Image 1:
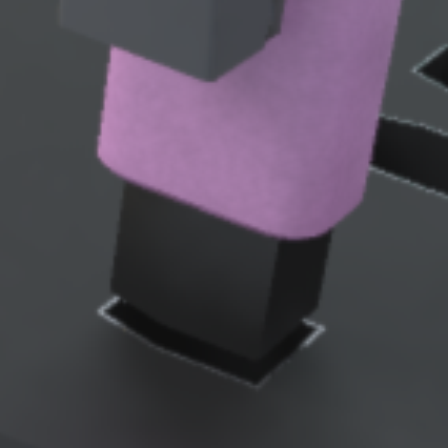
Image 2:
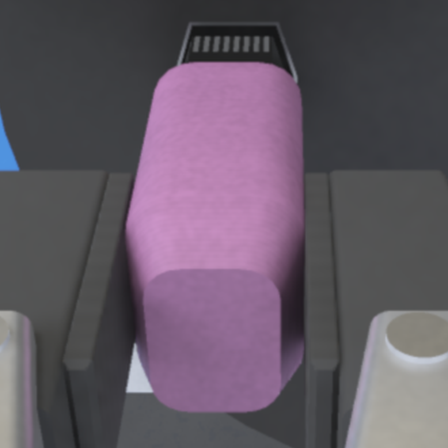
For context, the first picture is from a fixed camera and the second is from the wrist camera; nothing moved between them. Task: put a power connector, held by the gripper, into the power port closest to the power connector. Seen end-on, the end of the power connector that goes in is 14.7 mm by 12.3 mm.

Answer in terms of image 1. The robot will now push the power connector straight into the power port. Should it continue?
Yes. It's lined up and straight, so slide it straight in.
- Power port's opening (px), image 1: (207, 324)
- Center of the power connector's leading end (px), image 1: (209, 306)
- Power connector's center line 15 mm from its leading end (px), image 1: (236, 143)
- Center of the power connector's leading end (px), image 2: (234, 96)
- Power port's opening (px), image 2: (235, 89)
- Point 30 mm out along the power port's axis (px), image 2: (222, 243)
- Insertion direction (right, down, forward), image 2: [0.00, -0.56, 0.83]
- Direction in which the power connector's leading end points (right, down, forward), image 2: [0.00, -0.56, 0.83]
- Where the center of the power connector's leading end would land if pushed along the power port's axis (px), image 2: (234, 89)
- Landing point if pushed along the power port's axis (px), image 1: (206, 325)
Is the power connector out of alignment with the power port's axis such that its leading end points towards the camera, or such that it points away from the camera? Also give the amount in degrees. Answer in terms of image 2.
0°
